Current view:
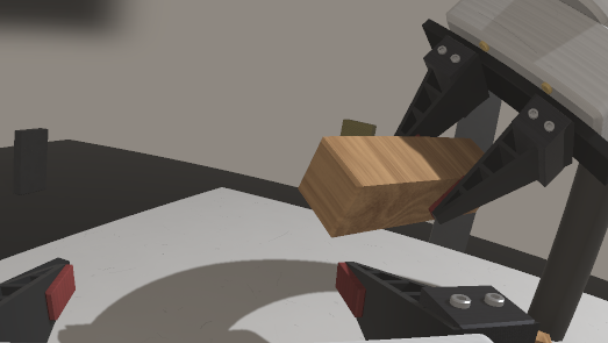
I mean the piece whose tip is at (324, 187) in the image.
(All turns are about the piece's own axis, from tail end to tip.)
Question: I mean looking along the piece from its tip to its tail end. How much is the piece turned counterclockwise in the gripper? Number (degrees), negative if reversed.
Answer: -6.6
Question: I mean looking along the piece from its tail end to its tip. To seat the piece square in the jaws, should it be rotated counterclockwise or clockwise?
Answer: clockwise
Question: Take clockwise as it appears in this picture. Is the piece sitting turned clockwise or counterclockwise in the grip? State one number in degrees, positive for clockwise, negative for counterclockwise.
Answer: 6.6
